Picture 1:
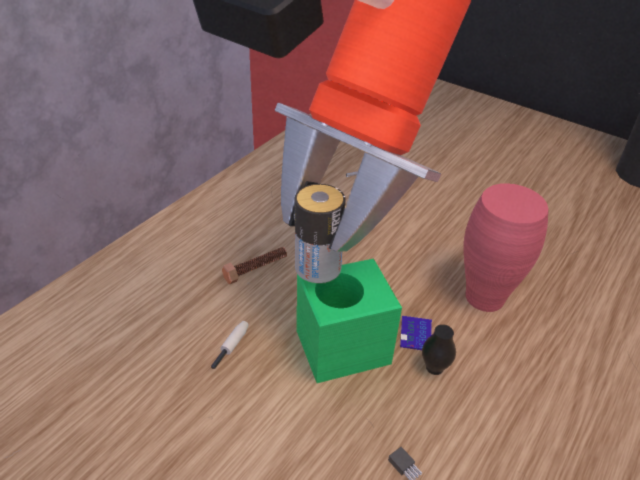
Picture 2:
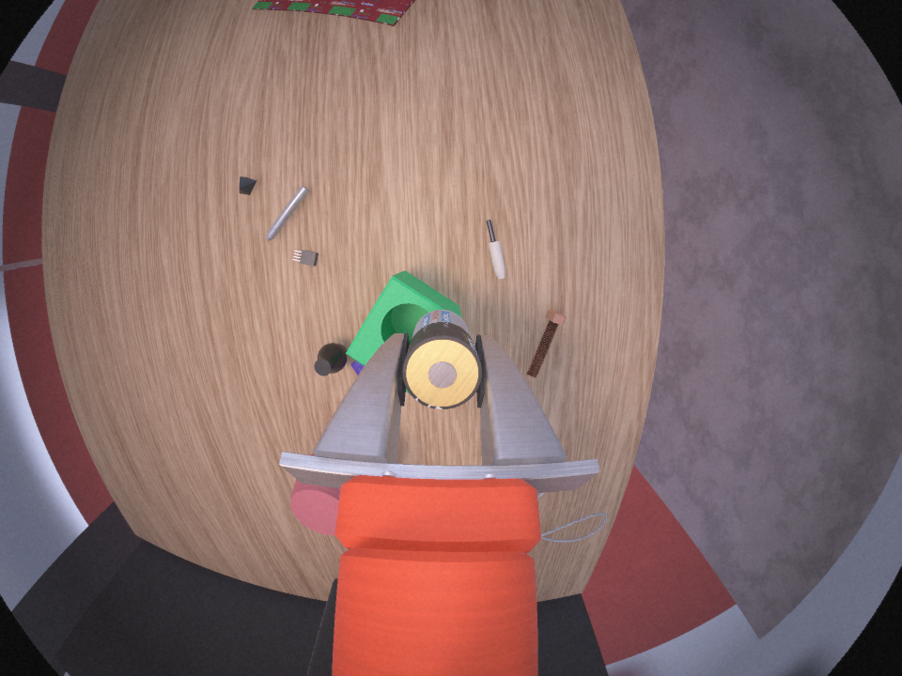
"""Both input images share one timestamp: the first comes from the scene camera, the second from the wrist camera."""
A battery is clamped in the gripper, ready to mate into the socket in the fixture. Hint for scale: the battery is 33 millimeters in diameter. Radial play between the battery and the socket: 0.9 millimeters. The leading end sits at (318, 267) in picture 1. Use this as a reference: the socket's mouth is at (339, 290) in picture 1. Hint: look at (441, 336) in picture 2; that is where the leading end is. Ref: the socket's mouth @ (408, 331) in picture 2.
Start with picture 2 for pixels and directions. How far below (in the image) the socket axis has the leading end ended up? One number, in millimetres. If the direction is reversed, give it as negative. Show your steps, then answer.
Leading end at (441, 336), socket at (408, 331)
Gap along the axis ≈ 8.6 mm
Pushed straight in, it lands at (441, 333)
Its miss has a component of 2.2 px toward the bottom of the picture
Scale that way ≈ 1.57 px/mm
Offset = 2.2 / 1.57 = 1.4 mm
=> +1.4
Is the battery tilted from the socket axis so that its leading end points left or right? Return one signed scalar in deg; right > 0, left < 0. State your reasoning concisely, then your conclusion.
Leading end at (441, 336)
50 mm back along its center line: (442, 365)
If it were straight, that would be at (440, 365)
The difference has a component of 1.7 px right
At about 2.26 px/mm, that's 1.7 / 2.26 = 0.8 mm
Its rear end leans asin(0.8 / 50) = 1° that way, so its leading end points left
=> -1
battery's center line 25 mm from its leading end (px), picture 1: (318, 240)
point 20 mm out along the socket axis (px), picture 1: (341, 269)
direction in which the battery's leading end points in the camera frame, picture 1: [-0.02, 0.76, 0.65]
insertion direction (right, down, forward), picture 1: [-0.03, 0.75, 0.66]
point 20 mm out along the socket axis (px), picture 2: (404, 339)
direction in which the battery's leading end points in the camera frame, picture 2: [-0.01, -0.25, 0.97]
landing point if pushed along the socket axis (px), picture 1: (317, 275)
